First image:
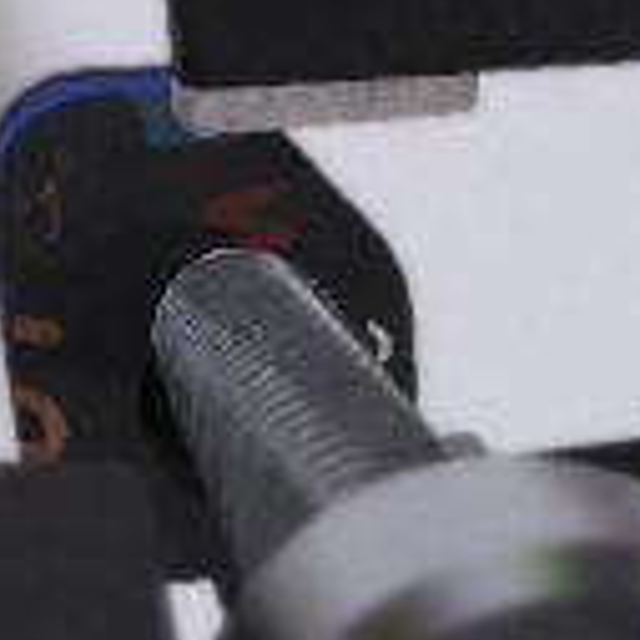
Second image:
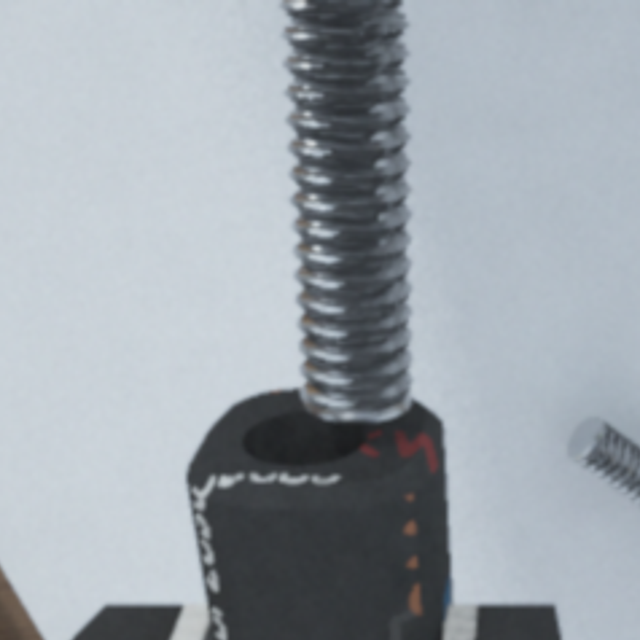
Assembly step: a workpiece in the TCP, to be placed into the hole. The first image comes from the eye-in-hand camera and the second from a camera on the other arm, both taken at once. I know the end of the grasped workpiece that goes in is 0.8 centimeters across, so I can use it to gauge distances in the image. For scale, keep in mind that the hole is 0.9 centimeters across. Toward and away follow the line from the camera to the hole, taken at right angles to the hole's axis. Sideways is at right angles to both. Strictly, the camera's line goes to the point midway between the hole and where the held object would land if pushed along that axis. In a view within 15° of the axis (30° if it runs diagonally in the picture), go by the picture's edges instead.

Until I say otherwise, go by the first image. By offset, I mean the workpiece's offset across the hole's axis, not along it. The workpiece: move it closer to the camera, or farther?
Farther

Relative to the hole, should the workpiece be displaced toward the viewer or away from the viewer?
Away from the viewer

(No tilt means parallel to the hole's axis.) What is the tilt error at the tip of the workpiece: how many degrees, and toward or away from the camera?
3° away from the camera

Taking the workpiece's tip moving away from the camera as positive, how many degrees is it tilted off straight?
3°
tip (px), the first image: (241, 334)
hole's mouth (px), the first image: (239, 407)
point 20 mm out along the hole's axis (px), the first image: (317, 567)
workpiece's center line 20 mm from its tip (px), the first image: (311, 453)
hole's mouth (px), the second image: (305, 437)
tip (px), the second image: (357, 403)
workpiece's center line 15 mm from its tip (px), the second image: (350, 188)
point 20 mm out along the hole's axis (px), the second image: (273, 152)
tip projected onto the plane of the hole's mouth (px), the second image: (360, 437)
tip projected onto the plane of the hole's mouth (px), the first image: (232, 319)
